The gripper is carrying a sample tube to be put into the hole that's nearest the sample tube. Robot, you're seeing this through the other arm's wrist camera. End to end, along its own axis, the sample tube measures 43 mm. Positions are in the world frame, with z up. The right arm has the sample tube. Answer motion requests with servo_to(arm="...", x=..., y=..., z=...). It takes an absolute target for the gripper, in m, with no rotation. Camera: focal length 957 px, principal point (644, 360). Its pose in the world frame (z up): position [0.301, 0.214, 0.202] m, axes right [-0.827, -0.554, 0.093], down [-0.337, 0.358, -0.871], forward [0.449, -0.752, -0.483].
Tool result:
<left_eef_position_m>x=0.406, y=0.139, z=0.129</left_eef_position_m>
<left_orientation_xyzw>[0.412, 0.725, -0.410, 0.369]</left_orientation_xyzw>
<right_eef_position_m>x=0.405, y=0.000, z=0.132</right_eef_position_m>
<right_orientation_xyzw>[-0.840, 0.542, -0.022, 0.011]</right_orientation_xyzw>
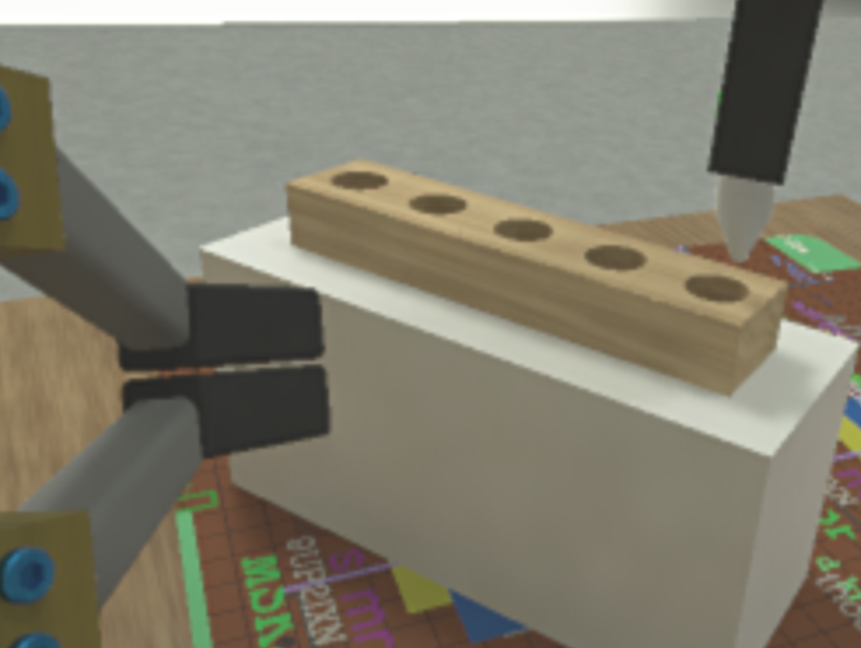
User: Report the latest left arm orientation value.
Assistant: [0.412, 0.725, -0.410, 0.369]
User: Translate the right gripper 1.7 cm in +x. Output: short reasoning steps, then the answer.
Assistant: Now at x=0.405, y=0.000, z=0.132
Move by x=0.017, y=0.000, z=0.000
x: 0.405 + 0.017 = 0.422
y: 0.000 + 0.000 = 0.000
z: 0.132 + 0.000 = 0.132
Answer: servo_to(arm="right", x=0.422, y=0.000, z=0.132)
